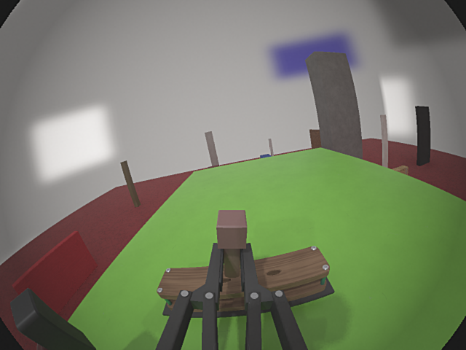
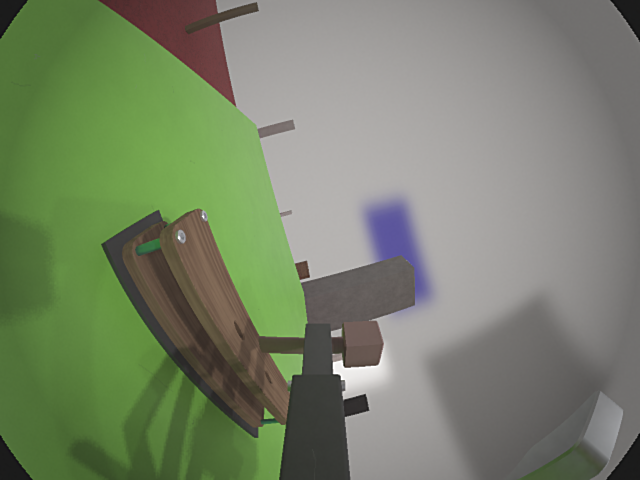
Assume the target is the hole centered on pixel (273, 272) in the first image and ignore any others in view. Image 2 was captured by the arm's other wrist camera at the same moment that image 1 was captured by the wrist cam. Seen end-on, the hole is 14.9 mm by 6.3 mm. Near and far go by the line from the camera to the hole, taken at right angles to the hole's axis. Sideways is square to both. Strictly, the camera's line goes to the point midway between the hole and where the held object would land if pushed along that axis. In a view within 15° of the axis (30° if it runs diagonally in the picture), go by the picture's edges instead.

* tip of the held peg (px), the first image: [232, 275]
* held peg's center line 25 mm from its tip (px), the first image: [231, 259]
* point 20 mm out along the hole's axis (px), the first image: [272, 258]
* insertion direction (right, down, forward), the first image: [0.20, 0.95, 0.24]
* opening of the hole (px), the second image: [268, 376]
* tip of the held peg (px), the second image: [260, 344]
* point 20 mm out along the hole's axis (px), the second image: [294, 372]
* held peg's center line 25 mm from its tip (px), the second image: [301, 346]
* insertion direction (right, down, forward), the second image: [-0.97, 0.25, -0.04]
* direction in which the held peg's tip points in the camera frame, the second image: [-1.00, 0.02, 0.01]
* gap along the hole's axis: 10 mm
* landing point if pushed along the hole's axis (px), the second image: [246, 347]
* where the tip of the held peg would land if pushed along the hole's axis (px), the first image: [234, 281]
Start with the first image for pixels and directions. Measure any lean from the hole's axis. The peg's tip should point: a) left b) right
b
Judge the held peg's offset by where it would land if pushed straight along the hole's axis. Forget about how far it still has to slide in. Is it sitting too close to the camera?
Yes
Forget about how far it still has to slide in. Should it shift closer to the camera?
No
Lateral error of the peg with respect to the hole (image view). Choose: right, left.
Left
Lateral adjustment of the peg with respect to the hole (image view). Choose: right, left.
Right
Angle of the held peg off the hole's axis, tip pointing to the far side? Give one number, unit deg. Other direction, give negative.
8.1
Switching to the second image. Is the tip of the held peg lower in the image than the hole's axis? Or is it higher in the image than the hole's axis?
higher
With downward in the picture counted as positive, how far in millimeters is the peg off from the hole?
-23 mm
